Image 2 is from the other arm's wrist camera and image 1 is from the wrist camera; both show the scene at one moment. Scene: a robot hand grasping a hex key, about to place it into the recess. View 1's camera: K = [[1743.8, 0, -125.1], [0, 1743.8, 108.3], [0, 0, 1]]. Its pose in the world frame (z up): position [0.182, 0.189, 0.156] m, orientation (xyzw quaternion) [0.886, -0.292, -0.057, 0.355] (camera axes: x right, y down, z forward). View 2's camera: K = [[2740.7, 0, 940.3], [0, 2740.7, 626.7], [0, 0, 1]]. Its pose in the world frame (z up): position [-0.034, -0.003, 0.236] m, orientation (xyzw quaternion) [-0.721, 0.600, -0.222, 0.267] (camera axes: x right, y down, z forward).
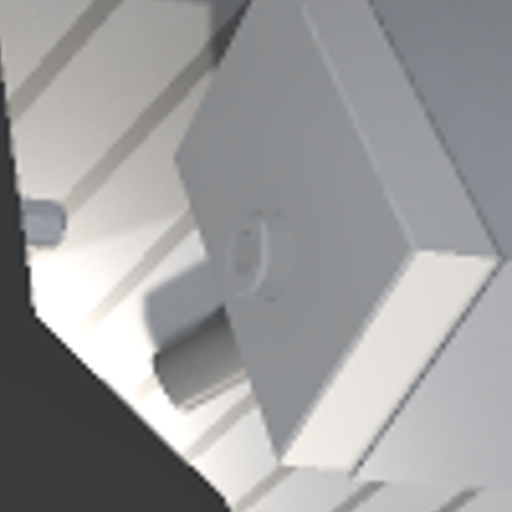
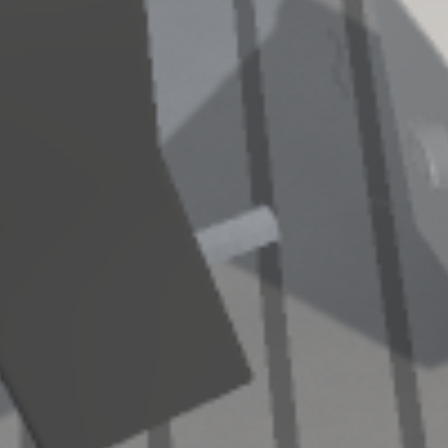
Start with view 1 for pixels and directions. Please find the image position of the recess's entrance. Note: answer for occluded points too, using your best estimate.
(243, 253)

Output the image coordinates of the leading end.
(59, 225)

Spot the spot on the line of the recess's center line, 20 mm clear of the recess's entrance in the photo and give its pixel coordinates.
(3, 226)

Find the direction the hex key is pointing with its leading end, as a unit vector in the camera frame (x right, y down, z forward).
[0.96, 0.12, 0.23]

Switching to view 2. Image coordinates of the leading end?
(273, 221)

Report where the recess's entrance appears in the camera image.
(419, 158)

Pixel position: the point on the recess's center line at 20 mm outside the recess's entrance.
(221, 228)

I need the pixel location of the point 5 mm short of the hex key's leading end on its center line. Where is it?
(223, 239)

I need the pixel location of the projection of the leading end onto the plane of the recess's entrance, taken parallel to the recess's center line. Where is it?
(421, 168)

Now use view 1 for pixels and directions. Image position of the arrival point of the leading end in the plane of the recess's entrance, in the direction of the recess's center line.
(238, 246)

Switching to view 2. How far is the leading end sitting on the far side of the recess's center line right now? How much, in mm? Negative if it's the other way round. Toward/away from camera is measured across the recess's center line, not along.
0

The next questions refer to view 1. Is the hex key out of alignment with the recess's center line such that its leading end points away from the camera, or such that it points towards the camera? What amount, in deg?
Can't tell exactly from this view: somewhere between 17° towards and 11° away. I'd look again from closer, or from another side.

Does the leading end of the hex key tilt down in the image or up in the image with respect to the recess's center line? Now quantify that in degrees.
Unclear from this view: probably between 16° up and 12° down. I'd look again from closer, or from another side.
